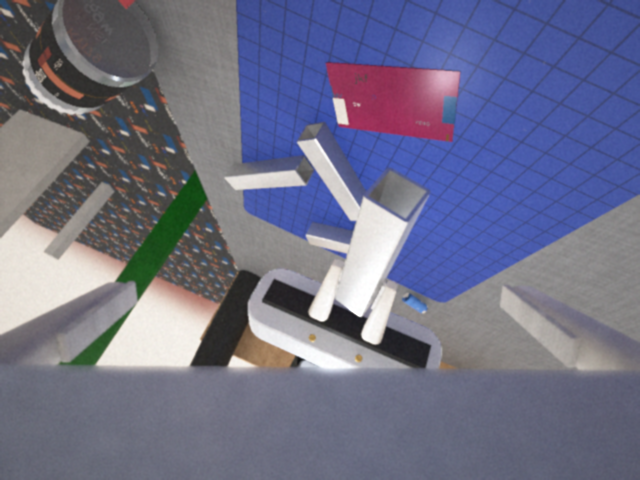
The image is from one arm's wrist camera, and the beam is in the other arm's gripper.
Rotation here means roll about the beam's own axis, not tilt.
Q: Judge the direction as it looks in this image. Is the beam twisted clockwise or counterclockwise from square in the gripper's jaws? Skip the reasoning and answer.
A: Clockwise
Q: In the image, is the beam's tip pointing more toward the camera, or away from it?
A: Toward
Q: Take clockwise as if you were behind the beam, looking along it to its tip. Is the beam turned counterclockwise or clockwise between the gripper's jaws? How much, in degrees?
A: 13.2 degrees counterclockwise
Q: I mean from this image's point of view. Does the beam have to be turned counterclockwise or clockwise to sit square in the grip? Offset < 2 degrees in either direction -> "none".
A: Counterclockwise
